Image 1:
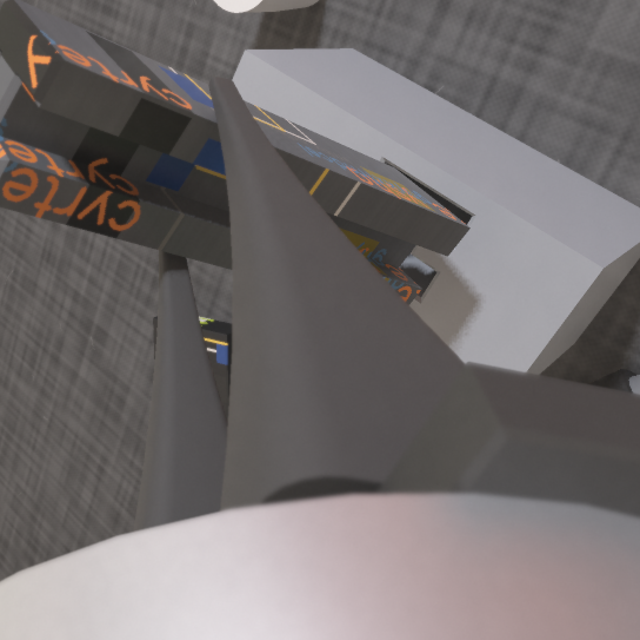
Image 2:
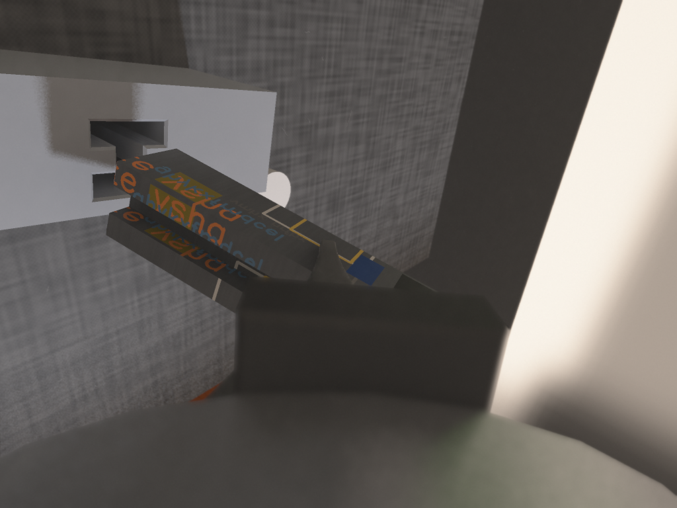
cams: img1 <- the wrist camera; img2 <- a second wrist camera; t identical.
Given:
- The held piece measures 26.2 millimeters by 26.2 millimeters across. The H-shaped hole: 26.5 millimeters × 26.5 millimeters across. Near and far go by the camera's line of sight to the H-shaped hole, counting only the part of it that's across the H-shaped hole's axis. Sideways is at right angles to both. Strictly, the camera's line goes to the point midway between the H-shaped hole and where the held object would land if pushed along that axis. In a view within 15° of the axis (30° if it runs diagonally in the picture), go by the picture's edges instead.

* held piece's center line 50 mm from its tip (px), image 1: (264, 191)
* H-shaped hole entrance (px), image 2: (131, 159)

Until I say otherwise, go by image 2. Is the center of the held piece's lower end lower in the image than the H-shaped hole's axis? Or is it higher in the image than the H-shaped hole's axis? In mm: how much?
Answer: lower, 7.4 mm

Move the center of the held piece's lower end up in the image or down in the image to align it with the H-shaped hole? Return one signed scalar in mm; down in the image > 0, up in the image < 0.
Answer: -7.4

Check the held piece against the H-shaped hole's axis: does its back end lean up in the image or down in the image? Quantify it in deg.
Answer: down, 1.1°

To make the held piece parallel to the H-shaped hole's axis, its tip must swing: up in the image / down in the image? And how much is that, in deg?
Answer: down, 1.1°

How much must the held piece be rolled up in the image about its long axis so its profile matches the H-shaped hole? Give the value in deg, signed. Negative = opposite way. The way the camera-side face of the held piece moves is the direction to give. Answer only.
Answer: -1.1
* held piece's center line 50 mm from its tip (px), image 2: (265, 261)

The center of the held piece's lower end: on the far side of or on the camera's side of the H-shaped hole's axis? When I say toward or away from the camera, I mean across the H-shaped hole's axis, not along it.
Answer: camera's side

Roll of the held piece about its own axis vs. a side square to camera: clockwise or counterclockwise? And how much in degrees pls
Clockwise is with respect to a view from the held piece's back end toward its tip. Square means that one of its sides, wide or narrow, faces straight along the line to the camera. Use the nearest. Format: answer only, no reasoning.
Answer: counterclockwise, 33.2°
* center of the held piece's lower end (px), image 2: (139, 188)
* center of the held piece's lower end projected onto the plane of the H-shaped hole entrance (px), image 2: (113, 173)
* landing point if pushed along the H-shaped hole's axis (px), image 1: (430, 229)
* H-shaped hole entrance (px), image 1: (401, 229)

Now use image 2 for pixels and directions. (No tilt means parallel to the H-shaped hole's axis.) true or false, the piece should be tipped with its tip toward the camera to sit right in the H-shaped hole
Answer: false
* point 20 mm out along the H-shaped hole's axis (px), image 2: (161, 175)
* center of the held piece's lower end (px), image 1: (400, 241)
